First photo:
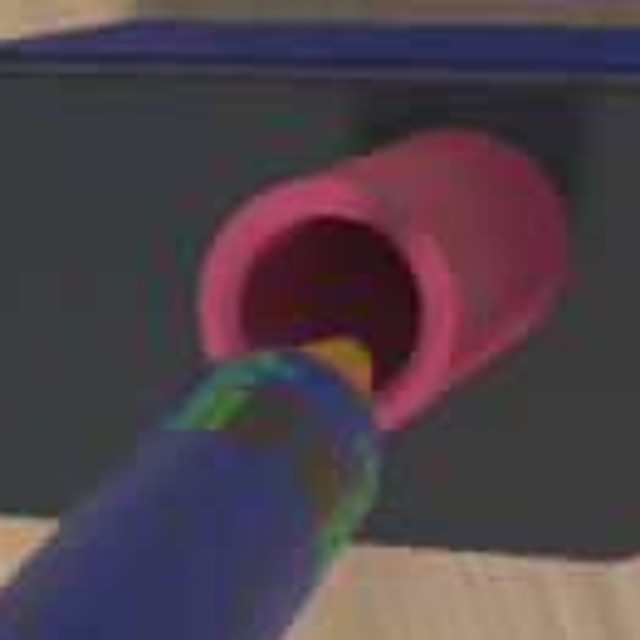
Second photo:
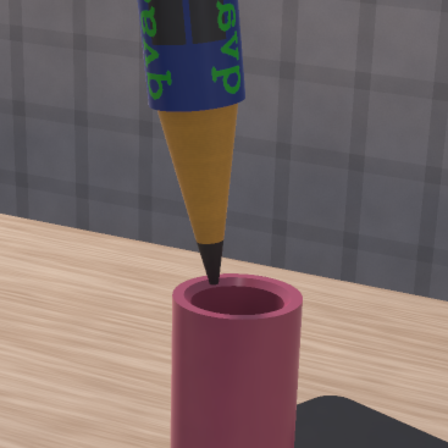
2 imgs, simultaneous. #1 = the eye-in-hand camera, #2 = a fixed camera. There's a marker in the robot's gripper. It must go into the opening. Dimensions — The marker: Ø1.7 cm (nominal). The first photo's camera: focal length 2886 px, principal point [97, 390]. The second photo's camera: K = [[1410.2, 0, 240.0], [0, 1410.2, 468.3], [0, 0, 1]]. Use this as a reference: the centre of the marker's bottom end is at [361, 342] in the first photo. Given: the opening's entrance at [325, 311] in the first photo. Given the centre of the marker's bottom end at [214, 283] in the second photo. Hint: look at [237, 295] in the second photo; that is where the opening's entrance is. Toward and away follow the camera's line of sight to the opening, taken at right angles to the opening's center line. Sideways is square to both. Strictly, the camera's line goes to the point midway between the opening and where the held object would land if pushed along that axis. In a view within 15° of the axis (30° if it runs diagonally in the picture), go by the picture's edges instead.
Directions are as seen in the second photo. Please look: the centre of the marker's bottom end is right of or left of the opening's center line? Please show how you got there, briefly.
Leading end at [214, 283], opening at [237, 295]
Gap along the axis ≈ 2.7 mm
Pushed straight in, it lands at [213, 297]
Its miss has a component of 23.9 px left
Scale that way ≈ 5.37 px/mm
Offset = 23.9 / 5.37 = 4.5 mm
Answer: left

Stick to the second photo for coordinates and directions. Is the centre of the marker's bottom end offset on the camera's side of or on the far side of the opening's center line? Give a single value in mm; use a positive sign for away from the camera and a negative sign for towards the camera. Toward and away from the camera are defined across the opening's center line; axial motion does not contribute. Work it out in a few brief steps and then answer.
The second photo: leading end at [214, 283], opening at [237, 295]
The first photo: leading end at [361, 342], opening at [325, 311]
Let g be the gap along the axis, d the offset away from the second photo's camera, and s the offset to the right in the second photo
s ≈ -4.4 mm
In the second photo it looks 2.0 mm out along the axis: 0.94 g + 0.35 d = 2.0
In the first photo it looks -1.5 mm out along the axis: 0.31 g + 0.91 d + 0.27 s = -1.5
Solving: g = 2.6 mm, d = -1.2 mm
Answer: -1.2

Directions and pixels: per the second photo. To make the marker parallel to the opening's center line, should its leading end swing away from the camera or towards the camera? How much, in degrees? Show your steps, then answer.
Leading end at [214, 283]
30 mm back along its center line: [199, 120]
If it were straight, that would be at [218, 121]
The difference has a component of 1.0 px away from the camera
At about 1.37 px/mm, that's 1.0 / 1.37 = 0.7 mm
Its rear end leans asin(0.7 / 30) = 1° that way, so its leading end points towards the camera
Answer: away, 1°
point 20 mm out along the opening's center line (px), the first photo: [260, 346]
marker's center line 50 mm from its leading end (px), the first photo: [225, 515]
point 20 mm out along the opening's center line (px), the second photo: [241, 190]
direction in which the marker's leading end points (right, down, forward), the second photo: [0.08, 0.90, 0.43]
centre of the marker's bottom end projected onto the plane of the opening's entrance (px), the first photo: [368, 337]
